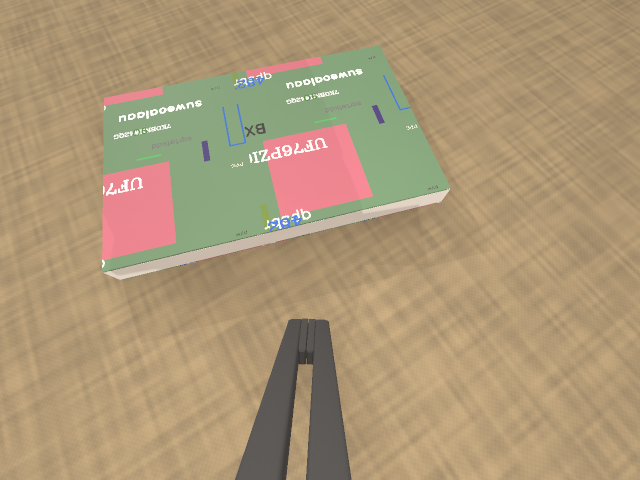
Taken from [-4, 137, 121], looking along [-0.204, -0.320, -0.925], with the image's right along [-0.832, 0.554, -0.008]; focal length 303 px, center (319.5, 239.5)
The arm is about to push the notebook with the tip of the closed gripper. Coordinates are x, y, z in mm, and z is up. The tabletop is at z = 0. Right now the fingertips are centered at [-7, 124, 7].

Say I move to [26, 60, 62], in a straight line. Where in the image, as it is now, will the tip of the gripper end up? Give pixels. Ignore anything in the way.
[40, 150]

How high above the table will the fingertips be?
62 mm

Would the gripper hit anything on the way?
No

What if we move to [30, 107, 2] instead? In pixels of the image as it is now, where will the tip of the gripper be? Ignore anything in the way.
[203, 343]
